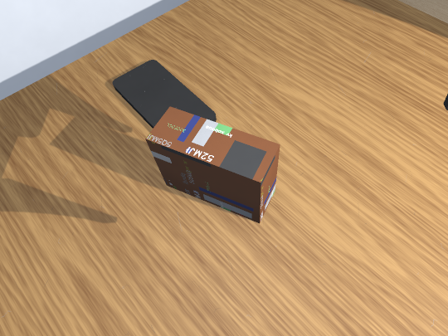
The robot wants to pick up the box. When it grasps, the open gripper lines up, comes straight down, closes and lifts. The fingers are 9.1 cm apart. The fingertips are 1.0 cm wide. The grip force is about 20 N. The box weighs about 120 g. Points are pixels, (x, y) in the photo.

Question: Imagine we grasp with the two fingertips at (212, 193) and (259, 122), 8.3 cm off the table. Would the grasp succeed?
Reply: Yes.
